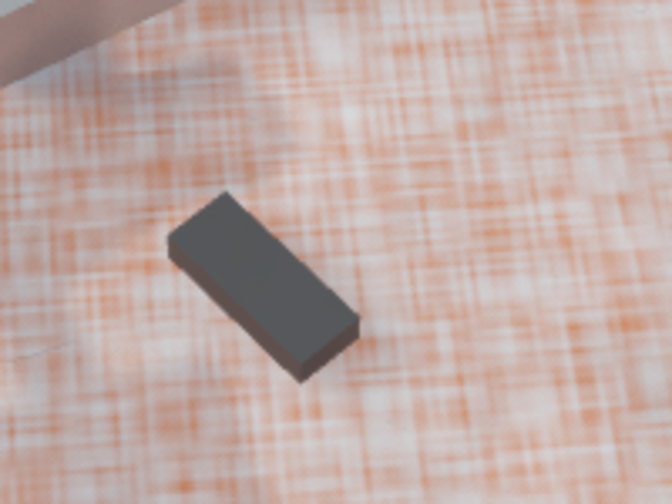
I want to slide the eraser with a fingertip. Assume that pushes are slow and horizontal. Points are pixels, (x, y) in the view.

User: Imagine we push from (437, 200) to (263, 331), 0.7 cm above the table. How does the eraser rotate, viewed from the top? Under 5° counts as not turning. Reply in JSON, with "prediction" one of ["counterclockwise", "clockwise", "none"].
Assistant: {"prediction": "clockwise"}

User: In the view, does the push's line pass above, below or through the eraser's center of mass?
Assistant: Below it

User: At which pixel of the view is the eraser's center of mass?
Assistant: (262, 286)

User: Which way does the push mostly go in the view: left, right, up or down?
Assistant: left
